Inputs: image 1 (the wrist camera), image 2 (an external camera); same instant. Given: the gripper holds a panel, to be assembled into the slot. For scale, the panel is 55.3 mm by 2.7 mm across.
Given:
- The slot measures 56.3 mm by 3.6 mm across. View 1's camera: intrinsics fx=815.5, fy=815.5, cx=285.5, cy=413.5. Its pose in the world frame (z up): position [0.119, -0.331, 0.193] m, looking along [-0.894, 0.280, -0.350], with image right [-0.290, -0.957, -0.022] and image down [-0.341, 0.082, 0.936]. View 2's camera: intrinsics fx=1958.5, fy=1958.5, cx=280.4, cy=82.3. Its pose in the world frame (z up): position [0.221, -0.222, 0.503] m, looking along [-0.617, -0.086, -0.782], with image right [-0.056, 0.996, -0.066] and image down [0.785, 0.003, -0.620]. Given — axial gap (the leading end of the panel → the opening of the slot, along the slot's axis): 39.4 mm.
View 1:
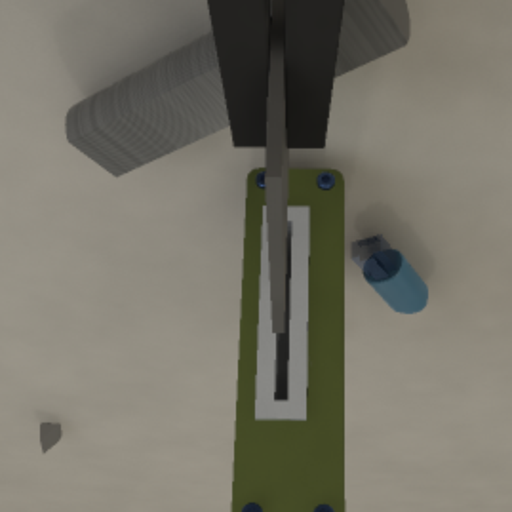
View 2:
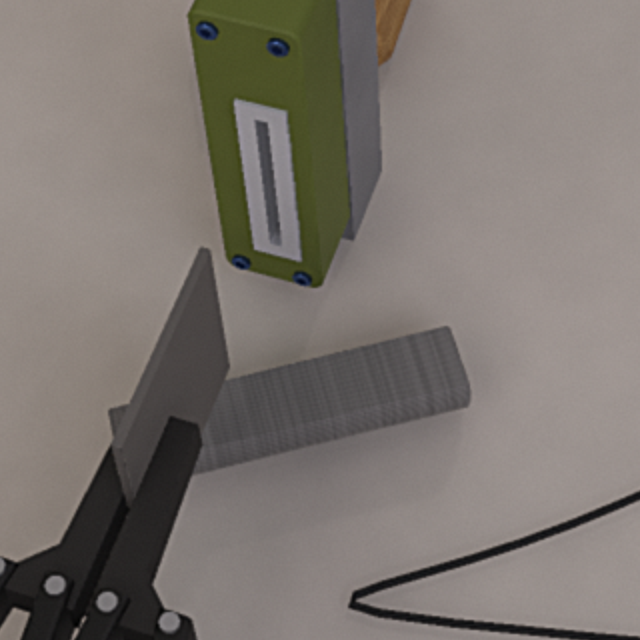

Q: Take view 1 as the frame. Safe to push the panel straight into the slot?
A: Yes. It's lined up and straight, so slide it straight in.
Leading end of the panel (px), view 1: [281, 226]
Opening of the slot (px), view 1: [283, 306]
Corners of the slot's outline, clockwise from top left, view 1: [279, 220], [292, 220], [287, 400], [274, 400]
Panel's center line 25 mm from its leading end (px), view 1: [280, 158]
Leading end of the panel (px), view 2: [216, 308]
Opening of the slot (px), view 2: [268, 185]
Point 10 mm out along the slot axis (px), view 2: [255, 216]
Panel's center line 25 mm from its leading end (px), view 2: [179, 392]
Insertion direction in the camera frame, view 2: [0.34, -0.75, 0.57]
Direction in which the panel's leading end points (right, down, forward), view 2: [0.34, -0.75, 0.57]
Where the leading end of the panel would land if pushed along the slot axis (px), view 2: [269, 186]
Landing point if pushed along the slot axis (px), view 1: [283, 306]
